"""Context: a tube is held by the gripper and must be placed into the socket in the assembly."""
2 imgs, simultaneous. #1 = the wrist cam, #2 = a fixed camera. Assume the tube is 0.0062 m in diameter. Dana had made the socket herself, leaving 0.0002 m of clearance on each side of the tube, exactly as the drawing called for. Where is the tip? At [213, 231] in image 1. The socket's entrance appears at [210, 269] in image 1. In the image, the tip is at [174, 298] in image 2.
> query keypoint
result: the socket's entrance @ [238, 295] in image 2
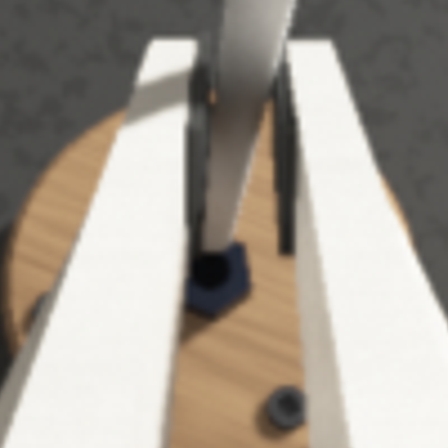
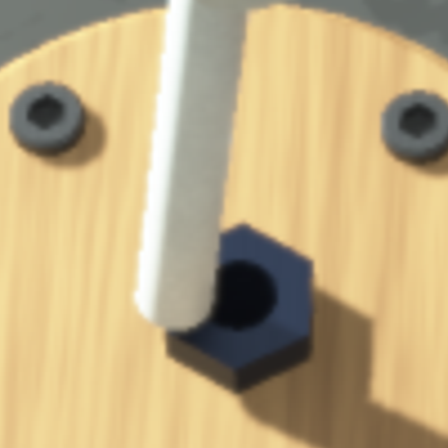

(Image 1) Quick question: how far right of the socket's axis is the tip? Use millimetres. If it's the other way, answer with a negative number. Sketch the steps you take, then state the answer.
Tip at [213, 231], socket at [210, 269]
Gap along the axis ≈ 2.2 mm
Pushed straight in, it lands at [213, 237]
Its miss has a component of 3.3 px right
Scale that way ≈ 6.5 px/mm
Offset = 3.3 / 6.5 = 0.5 mm
Answer: 0.5
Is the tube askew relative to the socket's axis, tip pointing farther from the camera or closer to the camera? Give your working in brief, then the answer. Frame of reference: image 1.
If it were straight, the tube would be seen about 23° from end-on
It's seen about 15° from end-on
Its rear end leans 23 - 15 = 8° closer to the camera, so its tip points farther from the camera
Answer: Farther
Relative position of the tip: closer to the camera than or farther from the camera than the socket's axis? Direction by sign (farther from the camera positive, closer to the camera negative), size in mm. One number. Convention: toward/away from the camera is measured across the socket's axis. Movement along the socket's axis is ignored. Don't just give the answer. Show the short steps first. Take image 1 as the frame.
Image 1: tip at [213, 231], socket at [210, 269]
Image 2: tip at [174, 298], socket at [238, 295]
Let g be the gap along the axis, d the offset away from image 1's camera, and s the offset to the right in image 1
s ≈ 0.5 mm
In image 1 it looks 5.8 mm out along the axis: 0.37 g + 0.93 d = 5.8
In image 2 it looks 0.3 mm out along the axis: 0.48 g - 0.22 d + 0.85 s = 0.3
Solving: g = 2.2 mm, d = 5.4 mm
Answer: 5.4
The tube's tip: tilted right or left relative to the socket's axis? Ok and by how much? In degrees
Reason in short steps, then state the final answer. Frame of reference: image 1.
Tip at [213, 231]
50 mm back along its center line: [234, 125]
If it were straight, that would be at [213, 67]
The difference has a component of 20.6 px right
At about 8.39 px/mm, that's 20.6 / 8.39 = 2.5 mm
Its rear end leans asin(2.5 / 50) = 3° that way, so its tip points left
Answer: Left, 3 degrees
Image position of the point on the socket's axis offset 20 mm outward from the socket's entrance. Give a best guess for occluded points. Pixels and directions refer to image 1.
[209, 216]
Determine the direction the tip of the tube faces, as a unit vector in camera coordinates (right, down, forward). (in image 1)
[-0.09, 0.38, 0.92]
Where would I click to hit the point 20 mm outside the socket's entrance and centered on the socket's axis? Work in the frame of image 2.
[225, 177]
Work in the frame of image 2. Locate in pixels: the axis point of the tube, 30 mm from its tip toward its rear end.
[200, 88]
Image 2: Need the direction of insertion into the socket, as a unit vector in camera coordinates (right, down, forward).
[-0.01, 0.53, 0.85]
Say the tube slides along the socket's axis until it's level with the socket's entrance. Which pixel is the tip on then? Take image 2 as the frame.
[176, 311]
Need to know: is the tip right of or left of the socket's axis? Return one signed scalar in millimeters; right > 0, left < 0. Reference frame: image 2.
-5.3
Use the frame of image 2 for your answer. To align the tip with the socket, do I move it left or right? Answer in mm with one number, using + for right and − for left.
5.3
